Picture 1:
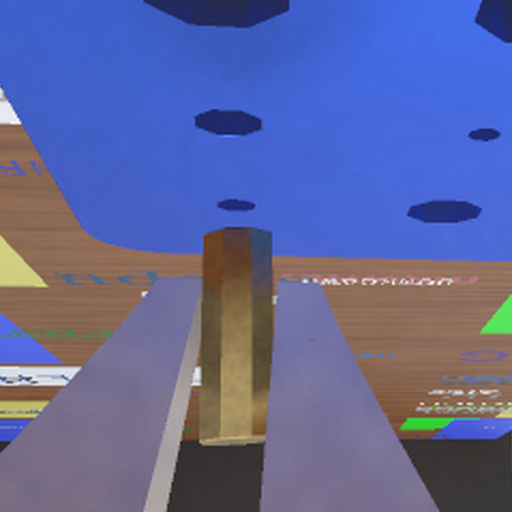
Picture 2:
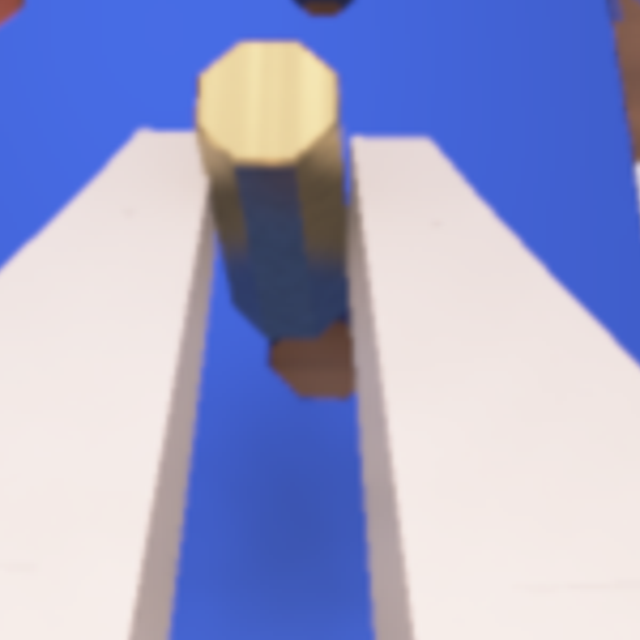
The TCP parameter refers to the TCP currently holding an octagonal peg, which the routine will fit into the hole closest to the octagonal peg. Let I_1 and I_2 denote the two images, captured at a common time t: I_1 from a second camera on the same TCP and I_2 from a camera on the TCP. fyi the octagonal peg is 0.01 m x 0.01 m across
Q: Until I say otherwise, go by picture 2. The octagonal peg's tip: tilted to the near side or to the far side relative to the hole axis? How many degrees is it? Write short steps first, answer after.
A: Tip at [292, 284]
20 mm back along its center line: [275, 164]
If it were straight, that would be at [291, 169]
The difference has a component of 4.8 px to the far side
At about 12.16 px/mm, that's 4.8 / 12.16 = 0.4 mm
Its tail end leans asin(0.4 / 20) = 1° that way, so its tip points to the near side
Answer: Near side, 1°
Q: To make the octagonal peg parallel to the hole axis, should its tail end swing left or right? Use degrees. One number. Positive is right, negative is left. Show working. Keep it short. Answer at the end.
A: Tip at [292, 284]
20 mm back along its center line: [275, 164]
If it were straight, that would be at [291, 169]
The difference has a component of 15.6 px left
At about 13.57 px/mm, that's 15.6 / 13.57 = 1.1 mm
Its tail end leans asin(1.1 / 20) = 3° that way, so its tip points right
Answer: 3
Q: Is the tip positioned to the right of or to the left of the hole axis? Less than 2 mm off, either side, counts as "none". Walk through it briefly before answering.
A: Tip at [292, 284], hole at [323, 342]
Gap along the axis ≈ 19.1 mm
Pushed straight in, it lands at [293, 369]
Its miss has a component of 30.3 px left
Scale that way ≈ 10.49 px/mm
Offset = 30.3 / 10.49 = 2.9 mm
Answer: Left
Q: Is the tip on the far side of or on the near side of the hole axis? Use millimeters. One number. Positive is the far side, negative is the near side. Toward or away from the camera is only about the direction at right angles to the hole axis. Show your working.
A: Picture 2: tip at [292, 284], hole at [323, 342]
Picture 1: tip at [238, 235], hole at [228, 123]
Let g be the gap along the axis, d the offset away from picture 2's camera, and s the offset to the right in picture 2
s ≈ -2.9 mm
In picture 2 it looks 4.6 mm out along the axis: 0.37 g + 0.93 d + 0.03 s = 4.6
In picture 1 it looks 16.5 mm out along the axis: 0.92 g + 0.38 d + 0.02 s = 16.5
Solving: g = 19.0 mm, d = -2.5 mm
Answer: -2.5
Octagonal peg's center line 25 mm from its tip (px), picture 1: [237, 410]
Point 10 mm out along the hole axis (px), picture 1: [223, 183]
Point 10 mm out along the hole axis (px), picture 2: [325, 299]
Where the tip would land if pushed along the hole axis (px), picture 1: [246, 118]
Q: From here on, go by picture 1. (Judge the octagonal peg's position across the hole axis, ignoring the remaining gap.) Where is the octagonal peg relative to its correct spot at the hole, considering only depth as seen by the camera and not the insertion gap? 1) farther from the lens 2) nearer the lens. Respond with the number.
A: 2
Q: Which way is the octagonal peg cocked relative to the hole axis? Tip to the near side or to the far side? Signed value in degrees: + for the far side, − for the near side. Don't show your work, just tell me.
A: -1
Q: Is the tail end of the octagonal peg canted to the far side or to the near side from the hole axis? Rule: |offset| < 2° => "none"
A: none
